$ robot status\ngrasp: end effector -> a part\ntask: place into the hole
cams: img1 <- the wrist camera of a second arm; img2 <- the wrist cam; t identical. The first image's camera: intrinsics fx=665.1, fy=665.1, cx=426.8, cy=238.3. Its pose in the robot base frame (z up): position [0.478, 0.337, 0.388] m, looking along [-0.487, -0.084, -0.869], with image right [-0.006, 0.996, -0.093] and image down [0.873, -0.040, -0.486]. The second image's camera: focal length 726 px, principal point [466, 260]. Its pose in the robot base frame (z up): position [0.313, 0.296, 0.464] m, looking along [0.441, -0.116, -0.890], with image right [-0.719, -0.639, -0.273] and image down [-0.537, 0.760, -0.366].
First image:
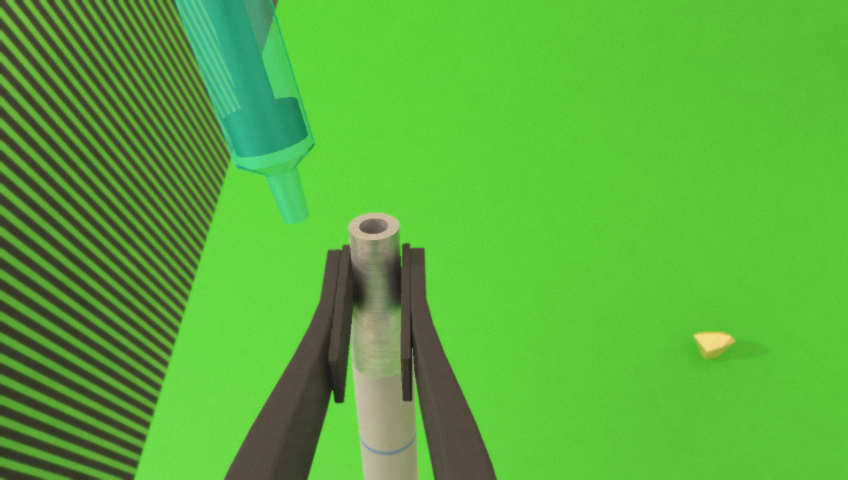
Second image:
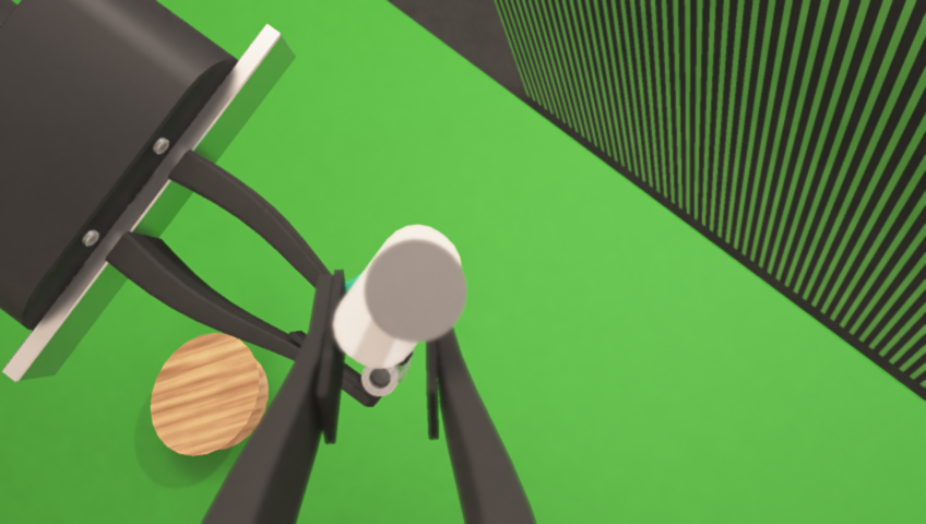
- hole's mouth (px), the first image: [373, 226]
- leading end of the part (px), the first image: [297, 218]
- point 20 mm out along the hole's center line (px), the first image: [367, 139]
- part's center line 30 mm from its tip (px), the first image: [240, 49]
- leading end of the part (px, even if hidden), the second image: [349, 310]
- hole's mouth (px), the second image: [379, 378]
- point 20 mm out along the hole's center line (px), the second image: [374, 388]
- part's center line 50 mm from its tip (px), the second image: [379, 301]
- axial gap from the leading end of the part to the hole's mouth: 13.4 mm
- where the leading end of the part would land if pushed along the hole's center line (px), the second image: [354, 308]
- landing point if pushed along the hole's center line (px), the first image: [305, 278]
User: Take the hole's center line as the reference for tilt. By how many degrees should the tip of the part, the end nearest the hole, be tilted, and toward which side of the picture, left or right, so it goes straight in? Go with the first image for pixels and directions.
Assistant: 10° to the left
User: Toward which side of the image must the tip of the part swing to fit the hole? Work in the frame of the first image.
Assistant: Left
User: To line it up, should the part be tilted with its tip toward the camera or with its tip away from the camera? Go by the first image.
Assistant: Tilt it 10° with its tip away from the camera.
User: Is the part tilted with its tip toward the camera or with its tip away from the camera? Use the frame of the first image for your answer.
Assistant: It's tilted 10° with its tip toward the camera.
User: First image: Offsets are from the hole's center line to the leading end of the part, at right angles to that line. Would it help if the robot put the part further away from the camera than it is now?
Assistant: Yes
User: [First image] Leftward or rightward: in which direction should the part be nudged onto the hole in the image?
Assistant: Rightward
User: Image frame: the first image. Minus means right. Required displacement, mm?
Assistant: -14.5 mm
